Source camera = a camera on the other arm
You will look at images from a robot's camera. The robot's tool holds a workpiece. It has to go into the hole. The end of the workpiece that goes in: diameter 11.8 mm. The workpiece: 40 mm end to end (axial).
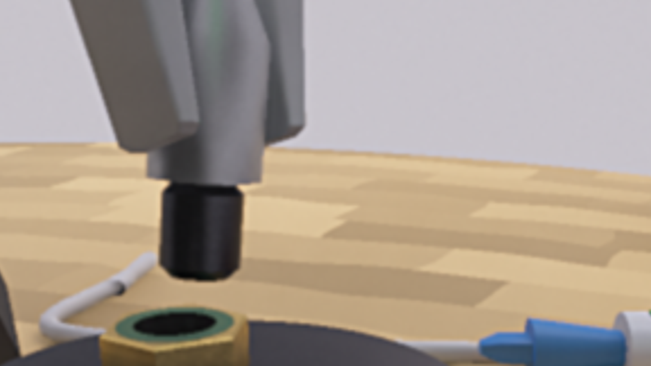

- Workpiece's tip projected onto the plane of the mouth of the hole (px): [201, 323]
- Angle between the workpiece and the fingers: 18°
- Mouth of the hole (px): [174, 323]
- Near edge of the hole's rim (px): [174, 336]

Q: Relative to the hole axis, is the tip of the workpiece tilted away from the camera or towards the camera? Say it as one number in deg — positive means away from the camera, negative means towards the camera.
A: -5
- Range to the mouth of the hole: 16.0 cm
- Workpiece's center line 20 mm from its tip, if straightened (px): [191, 138]

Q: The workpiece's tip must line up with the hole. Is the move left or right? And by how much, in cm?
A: 0.4 cm left

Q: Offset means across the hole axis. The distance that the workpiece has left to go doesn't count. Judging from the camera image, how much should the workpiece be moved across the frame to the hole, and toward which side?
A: 4 mm toward the left

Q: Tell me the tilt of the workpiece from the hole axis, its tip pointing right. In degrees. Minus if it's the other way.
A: -6
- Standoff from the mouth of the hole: 0.7 cm
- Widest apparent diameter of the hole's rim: 84 px
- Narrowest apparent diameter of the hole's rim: 24 px
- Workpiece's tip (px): [198, 277]
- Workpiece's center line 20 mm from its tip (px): [205, 137]
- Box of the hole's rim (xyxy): [132, 311, 216, 336]
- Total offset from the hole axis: 0.4 cm
